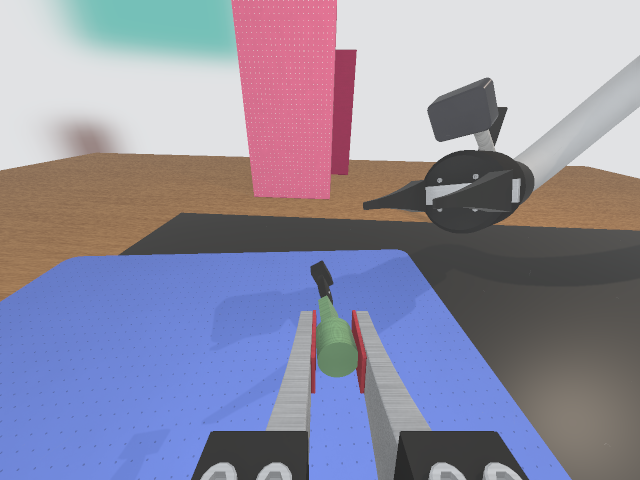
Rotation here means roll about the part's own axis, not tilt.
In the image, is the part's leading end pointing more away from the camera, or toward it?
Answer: Away
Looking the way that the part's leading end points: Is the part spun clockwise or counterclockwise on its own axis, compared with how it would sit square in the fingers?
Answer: Counterclockwise
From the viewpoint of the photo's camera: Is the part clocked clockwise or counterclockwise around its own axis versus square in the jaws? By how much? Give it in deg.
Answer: 28° counterclockwise
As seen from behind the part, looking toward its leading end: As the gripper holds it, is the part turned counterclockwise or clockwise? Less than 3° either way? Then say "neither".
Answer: Counterclockwise
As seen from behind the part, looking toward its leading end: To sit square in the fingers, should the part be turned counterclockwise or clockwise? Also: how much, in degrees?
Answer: 28° clockwise
